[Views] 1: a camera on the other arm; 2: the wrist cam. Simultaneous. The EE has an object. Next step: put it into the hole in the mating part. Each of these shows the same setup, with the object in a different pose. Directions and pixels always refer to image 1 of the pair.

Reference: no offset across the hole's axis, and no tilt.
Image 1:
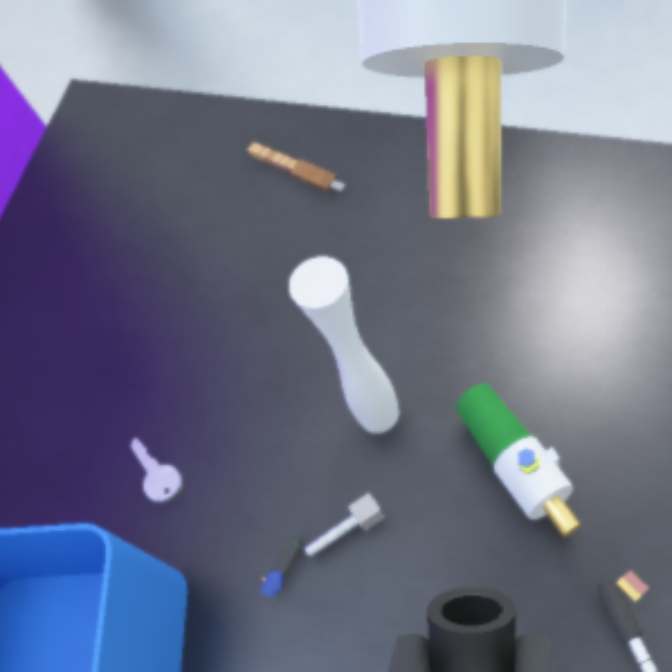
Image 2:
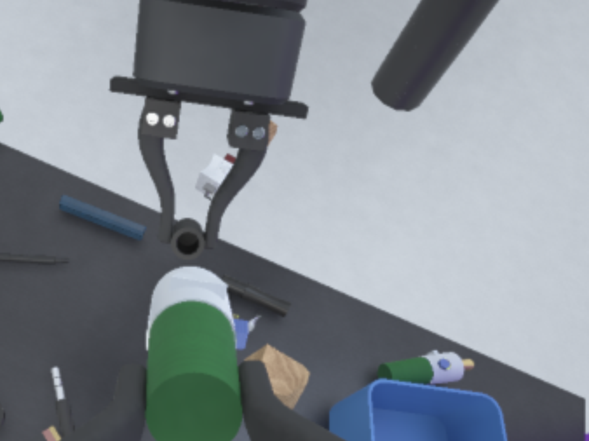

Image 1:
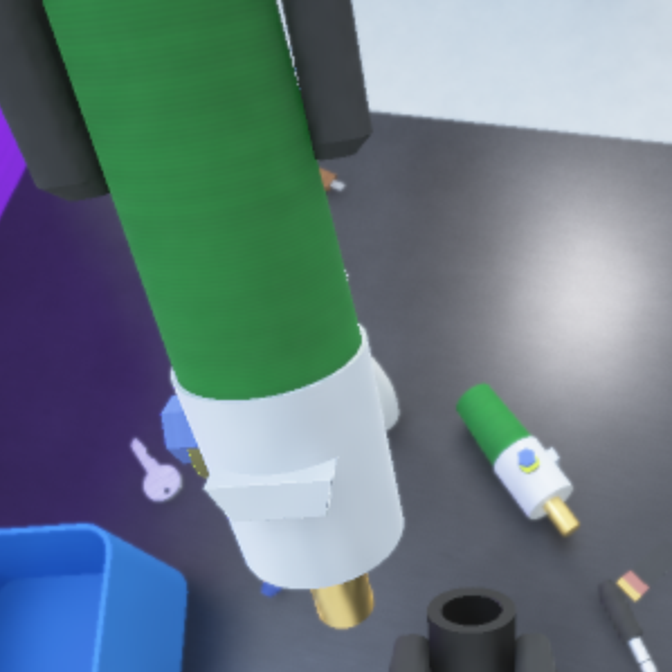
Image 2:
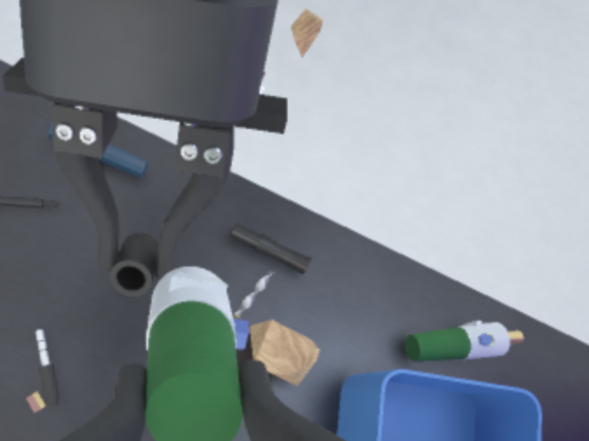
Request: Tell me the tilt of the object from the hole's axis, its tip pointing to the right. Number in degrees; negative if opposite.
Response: 6
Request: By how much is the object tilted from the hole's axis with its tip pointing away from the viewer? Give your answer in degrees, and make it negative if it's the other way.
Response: 15
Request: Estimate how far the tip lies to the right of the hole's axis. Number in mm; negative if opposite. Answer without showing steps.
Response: -24.2
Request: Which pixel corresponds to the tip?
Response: [347, 608]
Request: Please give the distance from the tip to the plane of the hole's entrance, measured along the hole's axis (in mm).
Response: 1.8

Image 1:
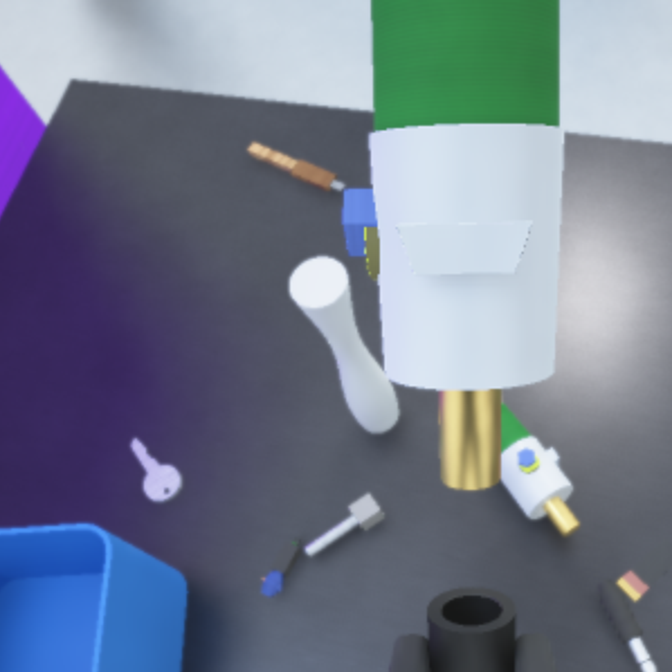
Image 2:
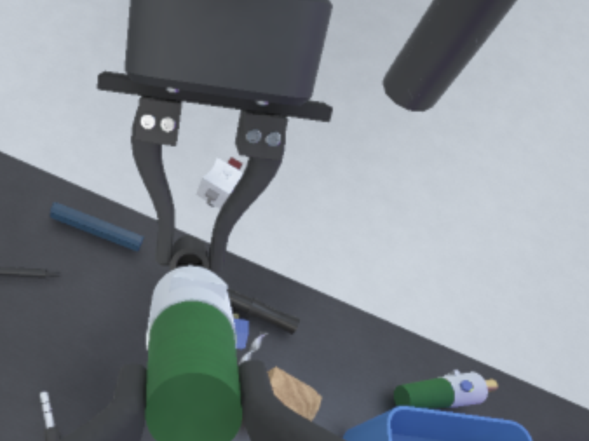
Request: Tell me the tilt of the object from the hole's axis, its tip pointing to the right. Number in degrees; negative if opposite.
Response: 0
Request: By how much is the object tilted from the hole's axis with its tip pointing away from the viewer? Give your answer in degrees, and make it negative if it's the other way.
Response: 0
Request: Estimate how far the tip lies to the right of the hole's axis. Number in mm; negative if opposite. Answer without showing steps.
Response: 0.3
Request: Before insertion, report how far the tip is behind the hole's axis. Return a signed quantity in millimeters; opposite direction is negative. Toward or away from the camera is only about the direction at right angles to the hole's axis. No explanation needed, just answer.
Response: -0.1
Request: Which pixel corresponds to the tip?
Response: [470, 479]
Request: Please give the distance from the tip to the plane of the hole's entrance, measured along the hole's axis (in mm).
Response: 27.2

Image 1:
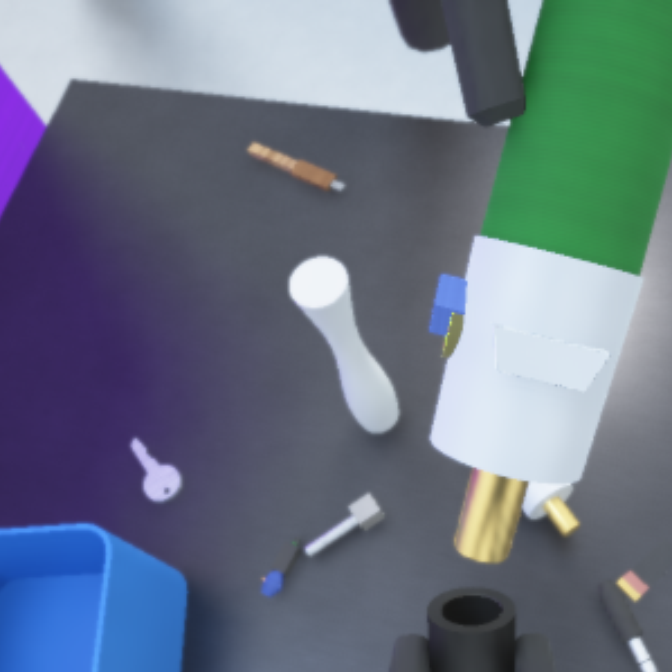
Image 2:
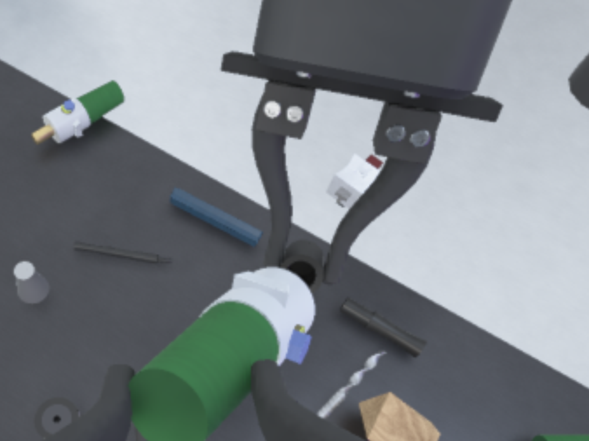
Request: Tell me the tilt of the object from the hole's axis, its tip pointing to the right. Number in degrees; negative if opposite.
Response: -14
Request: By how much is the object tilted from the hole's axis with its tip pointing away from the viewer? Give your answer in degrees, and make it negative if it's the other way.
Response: -4
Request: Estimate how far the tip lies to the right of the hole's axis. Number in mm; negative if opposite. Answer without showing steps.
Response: 1.9
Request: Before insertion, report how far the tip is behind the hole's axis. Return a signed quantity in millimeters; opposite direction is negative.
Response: 2.1
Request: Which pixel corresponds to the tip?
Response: [480, 550]
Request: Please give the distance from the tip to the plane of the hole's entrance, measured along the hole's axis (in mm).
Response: 11.7

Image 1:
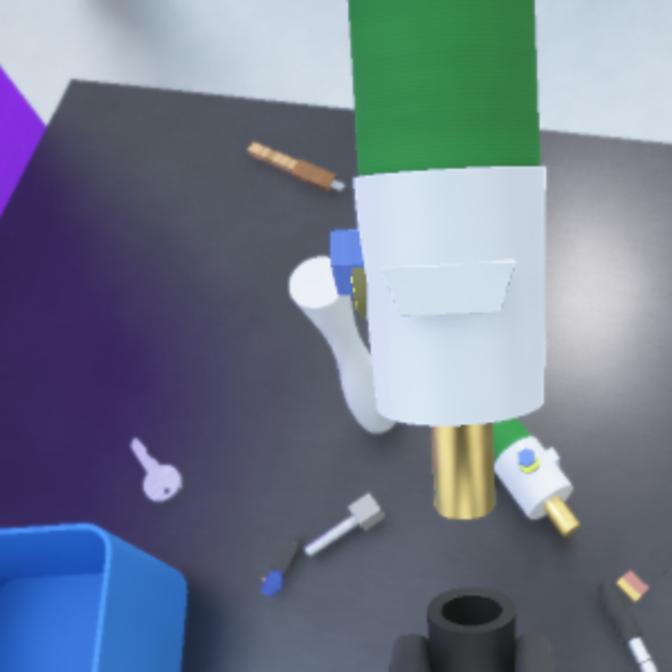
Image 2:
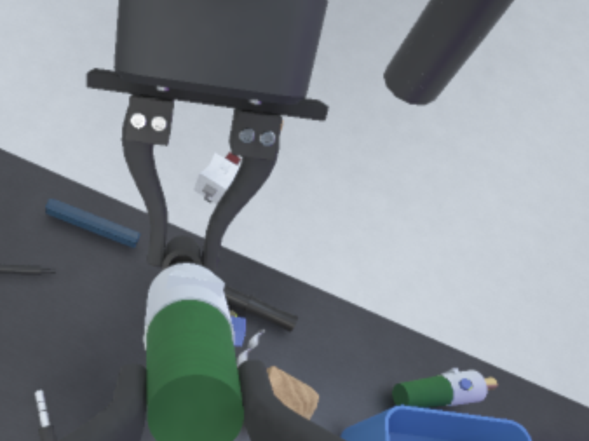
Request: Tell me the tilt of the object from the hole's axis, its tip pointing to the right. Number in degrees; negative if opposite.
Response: 2
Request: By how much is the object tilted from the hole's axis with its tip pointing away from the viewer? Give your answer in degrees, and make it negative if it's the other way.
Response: 0
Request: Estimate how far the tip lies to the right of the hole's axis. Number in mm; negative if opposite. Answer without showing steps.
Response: -0.8
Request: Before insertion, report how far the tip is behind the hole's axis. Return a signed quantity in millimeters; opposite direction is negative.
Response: -1.3
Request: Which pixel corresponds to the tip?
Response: [465, 507]
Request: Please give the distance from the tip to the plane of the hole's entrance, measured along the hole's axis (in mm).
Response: 22.2

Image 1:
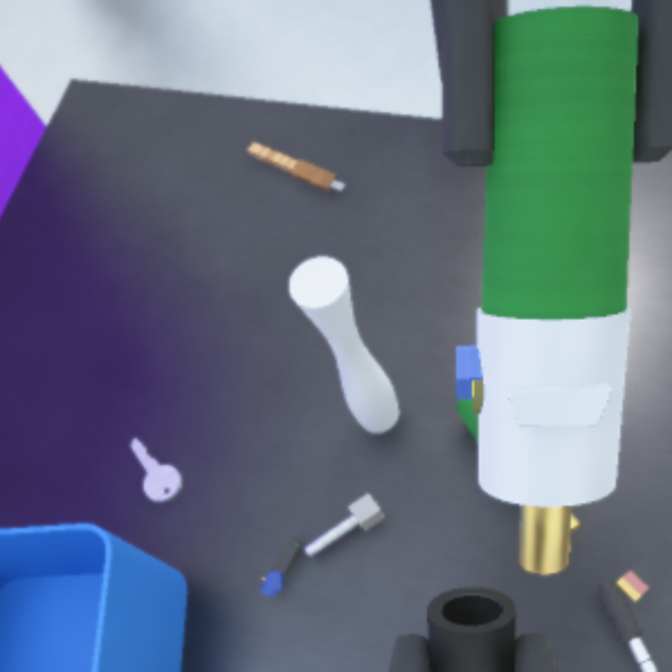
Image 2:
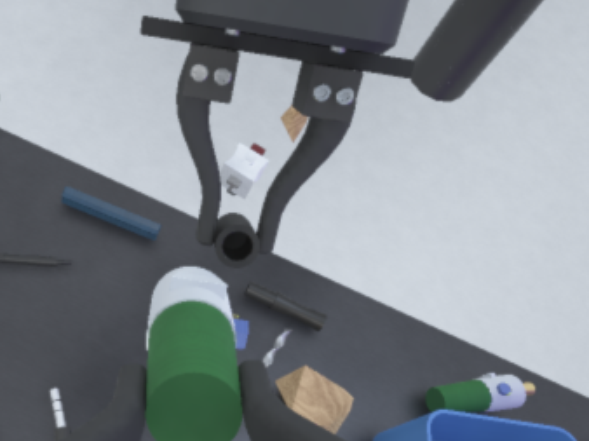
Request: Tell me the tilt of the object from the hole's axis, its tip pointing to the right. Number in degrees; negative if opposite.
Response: 0
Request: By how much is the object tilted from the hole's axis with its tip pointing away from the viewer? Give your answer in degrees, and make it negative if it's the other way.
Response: 0
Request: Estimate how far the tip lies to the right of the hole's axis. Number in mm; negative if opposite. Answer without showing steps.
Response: 14.9
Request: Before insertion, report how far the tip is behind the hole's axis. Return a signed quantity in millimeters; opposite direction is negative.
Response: 20.0
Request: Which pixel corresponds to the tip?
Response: [543, 562]
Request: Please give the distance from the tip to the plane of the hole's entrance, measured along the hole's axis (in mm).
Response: 0.2
